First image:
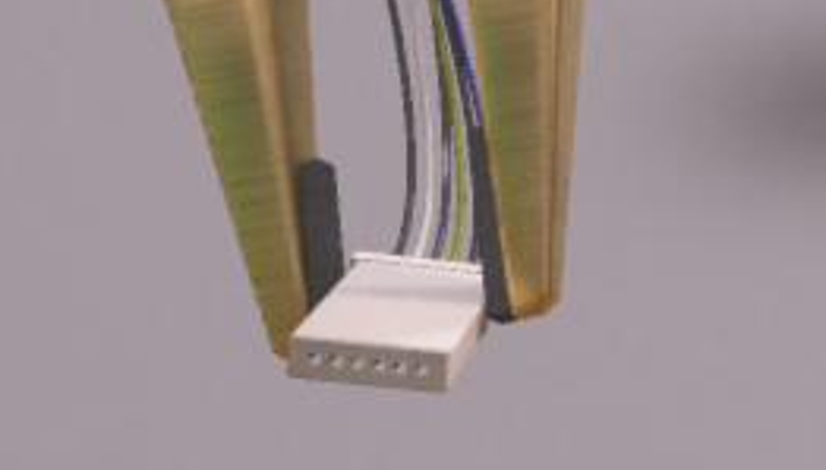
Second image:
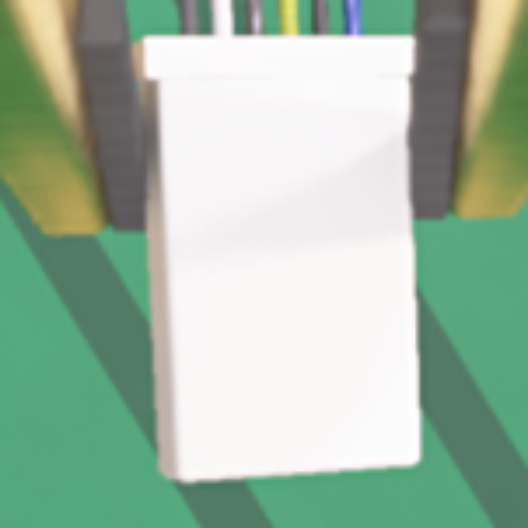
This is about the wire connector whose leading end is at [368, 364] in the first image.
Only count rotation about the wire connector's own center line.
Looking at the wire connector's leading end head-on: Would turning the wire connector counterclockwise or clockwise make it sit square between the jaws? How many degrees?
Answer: Counterclockwise, 19°

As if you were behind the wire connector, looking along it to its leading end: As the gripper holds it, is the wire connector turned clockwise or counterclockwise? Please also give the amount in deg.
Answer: Counterclockwise, 19°

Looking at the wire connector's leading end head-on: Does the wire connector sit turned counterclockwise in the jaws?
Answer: No

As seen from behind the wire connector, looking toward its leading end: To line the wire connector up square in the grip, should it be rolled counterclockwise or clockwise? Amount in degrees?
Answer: Clockwise, 19°
